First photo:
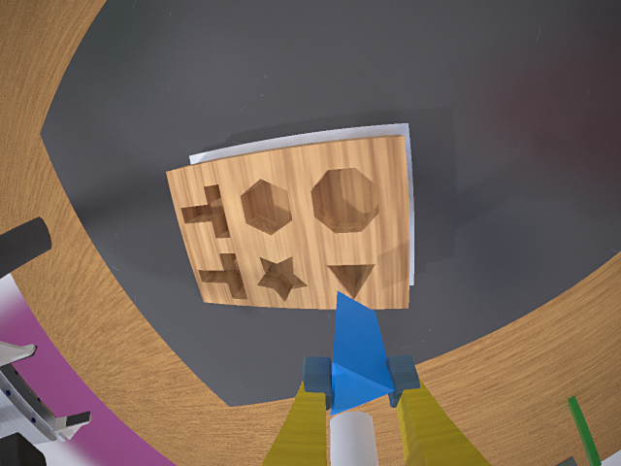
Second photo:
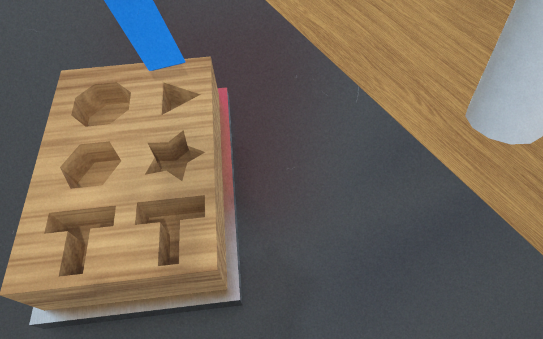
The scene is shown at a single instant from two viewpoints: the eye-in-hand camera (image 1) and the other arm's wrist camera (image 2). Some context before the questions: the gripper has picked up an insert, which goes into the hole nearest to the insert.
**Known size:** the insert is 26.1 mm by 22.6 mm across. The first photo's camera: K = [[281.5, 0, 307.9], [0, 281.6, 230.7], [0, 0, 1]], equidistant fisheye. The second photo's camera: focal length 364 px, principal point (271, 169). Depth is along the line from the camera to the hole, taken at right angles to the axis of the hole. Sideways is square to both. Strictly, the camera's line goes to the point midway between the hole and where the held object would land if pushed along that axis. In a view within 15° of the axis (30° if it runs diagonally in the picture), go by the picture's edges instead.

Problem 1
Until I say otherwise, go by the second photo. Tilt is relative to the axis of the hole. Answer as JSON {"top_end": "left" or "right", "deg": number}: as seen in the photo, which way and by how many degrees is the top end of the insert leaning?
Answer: {"top_end": "left", "deg": 10}
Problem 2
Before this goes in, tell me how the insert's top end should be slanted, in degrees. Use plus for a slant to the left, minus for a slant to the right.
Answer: -10°
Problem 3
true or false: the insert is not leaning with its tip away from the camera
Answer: true
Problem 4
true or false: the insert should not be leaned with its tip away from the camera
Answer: false
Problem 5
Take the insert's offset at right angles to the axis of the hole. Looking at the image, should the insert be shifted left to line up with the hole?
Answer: Yes
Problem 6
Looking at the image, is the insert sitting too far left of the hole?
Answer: No
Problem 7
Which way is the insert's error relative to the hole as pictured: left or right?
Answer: Right
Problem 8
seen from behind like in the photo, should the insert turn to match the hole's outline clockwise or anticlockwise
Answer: anticlockwise
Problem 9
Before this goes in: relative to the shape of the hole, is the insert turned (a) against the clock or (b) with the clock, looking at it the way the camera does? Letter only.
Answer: b
